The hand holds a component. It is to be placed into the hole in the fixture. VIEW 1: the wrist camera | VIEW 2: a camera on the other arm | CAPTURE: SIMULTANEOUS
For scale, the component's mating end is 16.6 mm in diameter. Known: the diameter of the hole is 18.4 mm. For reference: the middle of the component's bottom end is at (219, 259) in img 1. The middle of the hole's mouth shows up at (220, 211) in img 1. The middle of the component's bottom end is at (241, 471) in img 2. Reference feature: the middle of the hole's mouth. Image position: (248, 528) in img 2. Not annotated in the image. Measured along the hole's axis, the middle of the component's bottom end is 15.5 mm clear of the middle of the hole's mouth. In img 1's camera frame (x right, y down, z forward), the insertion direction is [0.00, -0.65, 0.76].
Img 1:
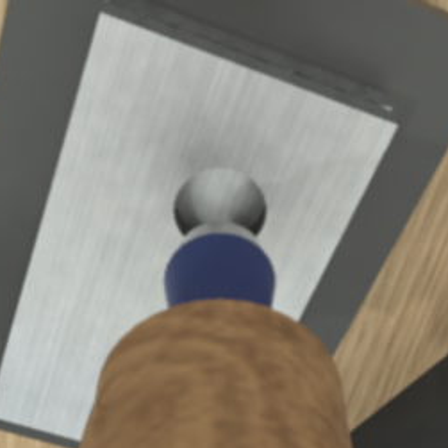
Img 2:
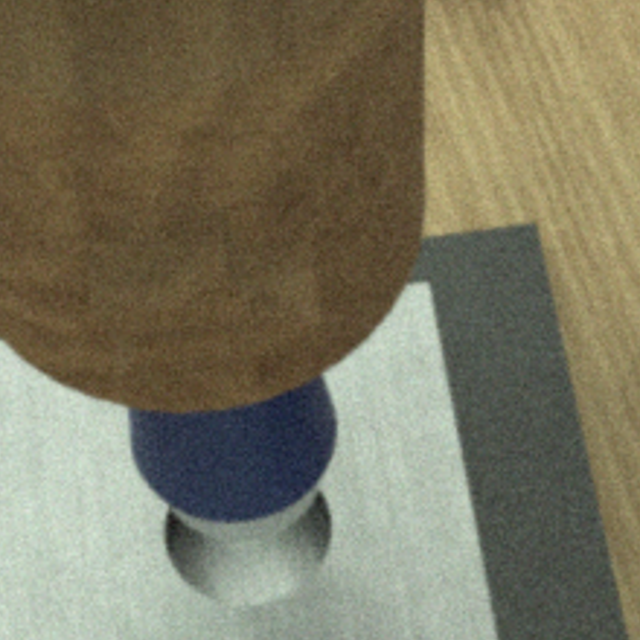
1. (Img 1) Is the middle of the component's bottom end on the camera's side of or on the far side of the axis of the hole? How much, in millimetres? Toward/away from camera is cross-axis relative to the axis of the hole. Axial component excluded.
far side, 1.7 mm
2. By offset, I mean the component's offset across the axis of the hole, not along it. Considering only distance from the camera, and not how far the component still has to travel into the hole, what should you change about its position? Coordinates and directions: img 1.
Move it closer to the camera
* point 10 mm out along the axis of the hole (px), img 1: (220, 236)
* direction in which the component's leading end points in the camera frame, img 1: [0.00, -0.65, 0.76]
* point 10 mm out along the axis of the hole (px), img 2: (239, 484)
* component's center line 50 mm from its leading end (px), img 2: (178, 147)
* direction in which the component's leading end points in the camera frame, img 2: [-0.02, 0.33, 0.94]
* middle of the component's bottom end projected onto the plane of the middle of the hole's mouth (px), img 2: (255, 540)
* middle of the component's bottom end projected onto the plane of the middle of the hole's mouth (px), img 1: (219, 219)
